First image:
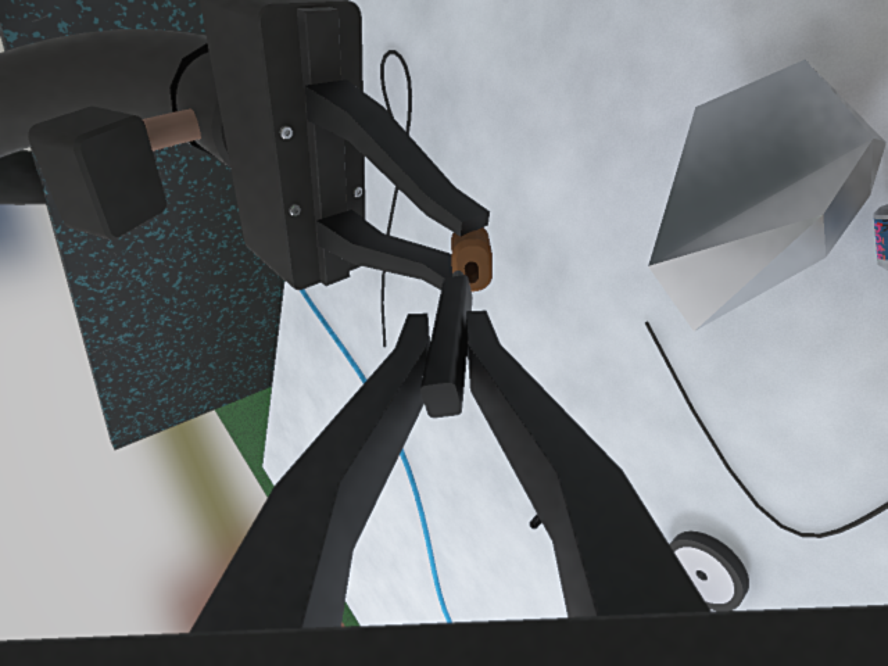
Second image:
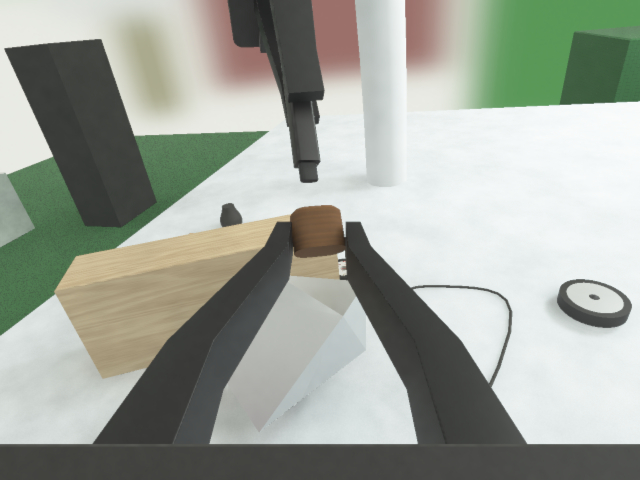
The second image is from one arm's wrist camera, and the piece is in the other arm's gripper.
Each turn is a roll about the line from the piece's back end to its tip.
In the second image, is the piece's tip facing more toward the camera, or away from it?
toward
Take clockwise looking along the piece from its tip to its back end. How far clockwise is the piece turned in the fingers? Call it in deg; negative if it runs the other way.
10
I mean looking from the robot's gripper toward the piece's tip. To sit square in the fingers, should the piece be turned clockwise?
yes
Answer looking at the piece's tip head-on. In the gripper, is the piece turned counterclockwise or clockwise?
clockwise
